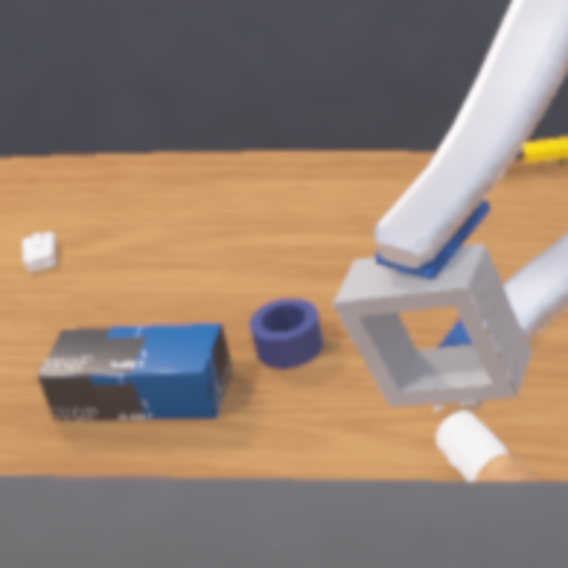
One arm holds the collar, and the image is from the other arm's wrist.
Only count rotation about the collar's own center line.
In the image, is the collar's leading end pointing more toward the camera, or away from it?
Toward
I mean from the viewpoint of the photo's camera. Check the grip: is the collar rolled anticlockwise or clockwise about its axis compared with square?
Anticlockwise
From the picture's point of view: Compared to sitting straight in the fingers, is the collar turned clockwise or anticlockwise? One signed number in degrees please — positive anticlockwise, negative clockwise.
10.7
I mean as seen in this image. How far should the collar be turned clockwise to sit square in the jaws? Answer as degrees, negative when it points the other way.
10.7
